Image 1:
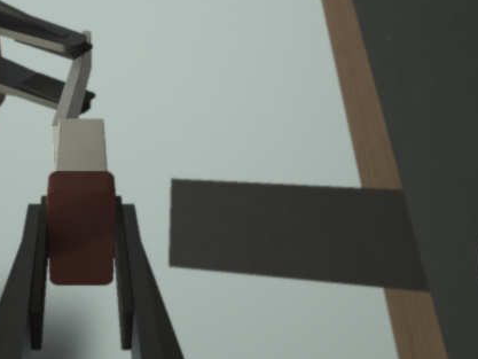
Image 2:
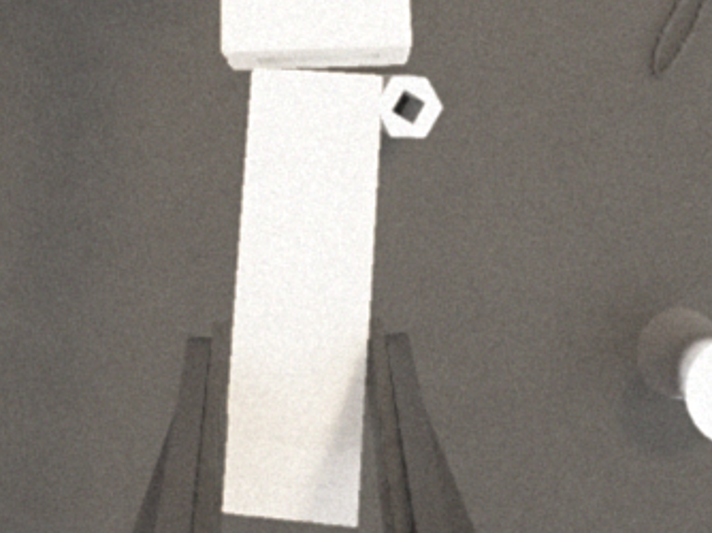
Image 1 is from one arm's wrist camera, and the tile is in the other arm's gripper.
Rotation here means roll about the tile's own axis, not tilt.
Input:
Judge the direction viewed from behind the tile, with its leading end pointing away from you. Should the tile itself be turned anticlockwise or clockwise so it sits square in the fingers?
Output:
clockwise
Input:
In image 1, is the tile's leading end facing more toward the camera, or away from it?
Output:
toward
